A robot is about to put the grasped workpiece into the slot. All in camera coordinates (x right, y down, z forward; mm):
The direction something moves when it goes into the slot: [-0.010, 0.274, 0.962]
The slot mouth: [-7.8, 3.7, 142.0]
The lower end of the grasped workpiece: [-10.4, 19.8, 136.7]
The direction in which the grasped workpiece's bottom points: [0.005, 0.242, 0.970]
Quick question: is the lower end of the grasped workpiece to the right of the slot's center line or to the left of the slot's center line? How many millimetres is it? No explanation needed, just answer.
2.5 mm left
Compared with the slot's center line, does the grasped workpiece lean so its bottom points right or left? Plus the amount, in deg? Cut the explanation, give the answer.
1° right
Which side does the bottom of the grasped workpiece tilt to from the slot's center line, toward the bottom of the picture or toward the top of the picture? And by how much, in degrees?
2° up
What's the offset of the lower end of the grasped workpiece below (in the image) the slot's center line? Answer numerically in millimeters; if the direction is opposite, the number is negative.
+16.9
